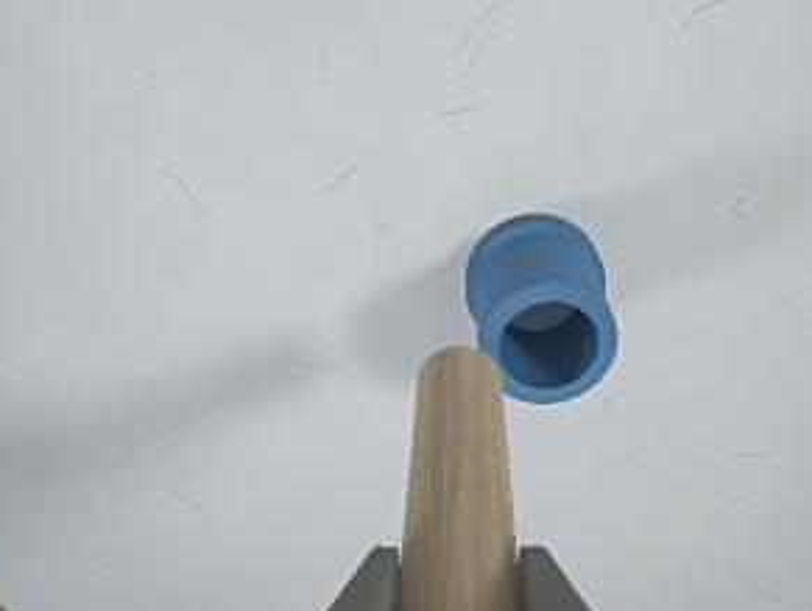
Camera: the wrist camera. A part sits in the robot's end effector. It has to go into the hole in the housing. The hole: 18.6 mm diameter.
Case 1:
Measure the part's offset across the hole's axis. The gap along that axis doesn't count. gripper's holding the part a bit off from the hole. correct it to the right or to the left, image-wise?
to the right
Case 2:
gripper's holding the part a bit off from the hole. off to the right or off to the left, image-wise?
to the left
